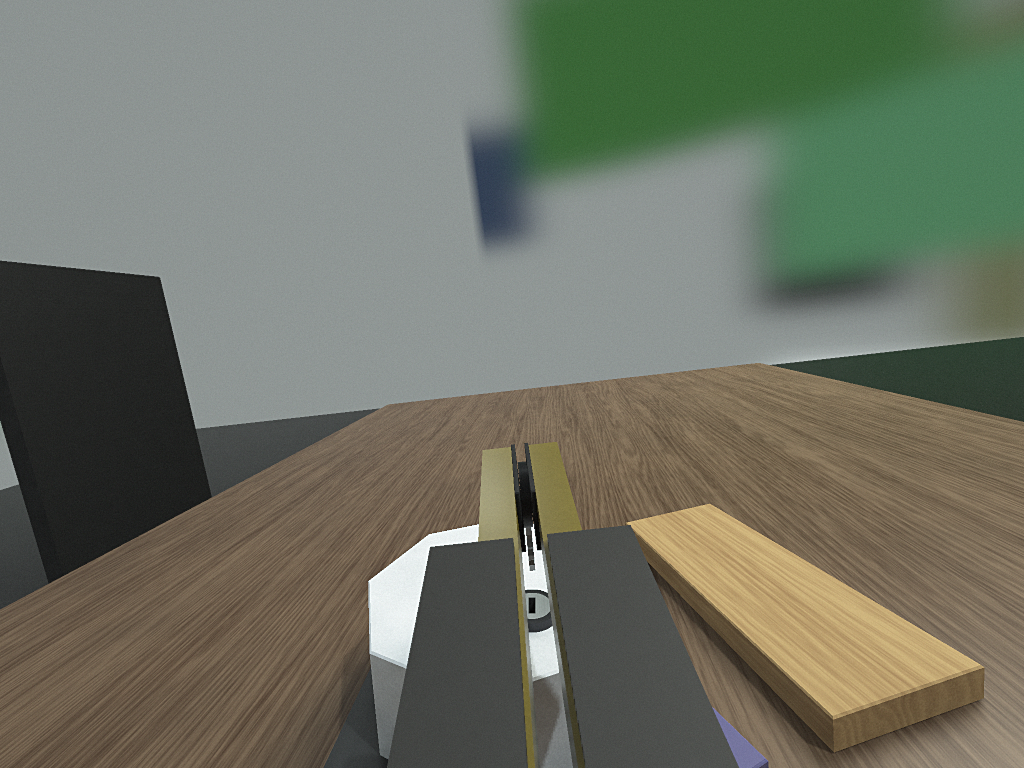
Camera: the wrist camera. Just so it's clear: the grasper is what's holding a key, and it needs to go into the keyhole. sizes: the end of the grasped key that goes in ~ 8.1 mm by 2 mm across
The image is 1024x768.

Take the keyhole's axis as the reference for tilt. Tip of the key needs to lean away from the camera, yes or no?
No

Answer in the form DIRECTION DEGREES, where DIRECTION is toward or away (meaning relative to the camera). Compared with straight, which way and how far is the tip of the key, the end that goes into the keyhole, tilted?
away 3

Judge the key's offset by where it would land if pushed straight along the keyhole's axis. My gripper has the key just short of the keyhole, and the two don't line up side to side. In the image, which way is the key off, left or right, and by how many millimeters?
Right, 0.6 mm

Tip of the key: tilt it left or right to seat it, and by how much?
Left by 3°
